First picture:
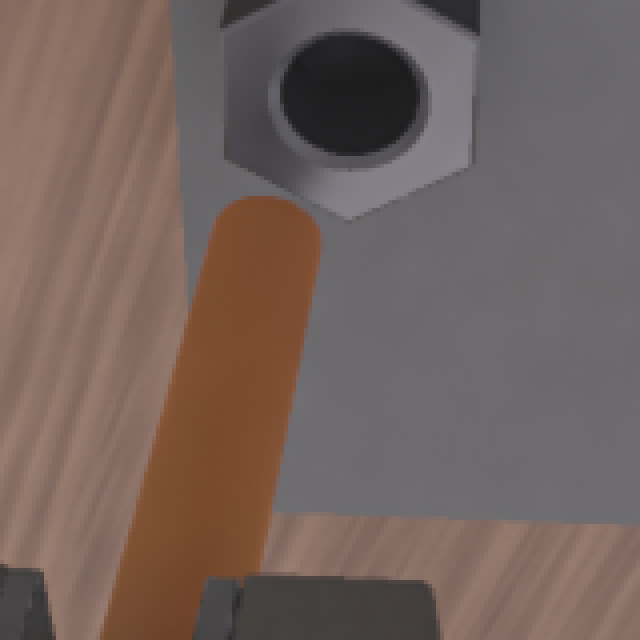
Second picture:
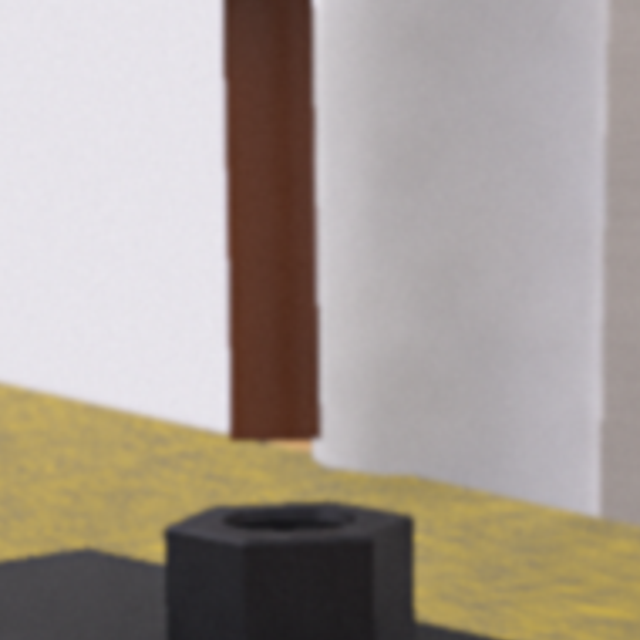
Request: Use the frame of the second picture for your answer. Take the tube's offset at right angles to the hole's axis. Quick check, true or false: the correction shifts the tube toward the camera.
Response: True

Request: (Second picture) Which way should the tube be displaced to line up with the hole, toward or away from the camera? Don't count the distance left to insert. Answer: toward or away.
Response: toward

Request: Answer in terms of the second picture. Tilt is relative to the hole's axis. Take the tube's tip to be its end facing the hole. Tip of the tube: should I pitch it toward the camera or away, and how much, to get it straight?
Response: Away, 4.7°

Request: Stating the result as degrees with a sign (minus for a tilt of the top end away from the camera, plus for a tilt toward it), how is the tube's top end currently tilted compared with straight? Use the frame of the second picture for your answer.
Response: -4.7°

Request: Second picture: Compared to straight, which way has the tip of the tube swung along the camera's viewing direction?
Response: Toward the camera

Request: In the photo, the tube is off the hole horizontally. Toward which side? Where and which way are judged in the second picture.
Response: The left side

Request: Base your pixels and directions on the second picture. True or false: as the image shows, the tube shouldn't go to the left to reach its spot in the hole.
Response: True
